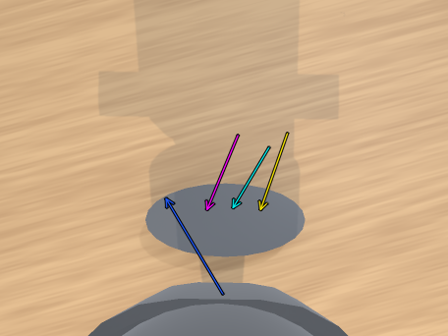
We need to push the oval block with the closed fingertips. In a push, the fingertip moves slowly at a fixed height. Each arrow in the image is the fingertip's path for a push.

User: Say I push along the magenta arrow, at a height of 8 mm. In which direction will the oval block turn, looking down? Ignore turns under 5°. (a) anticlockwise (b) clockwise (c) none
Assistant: a
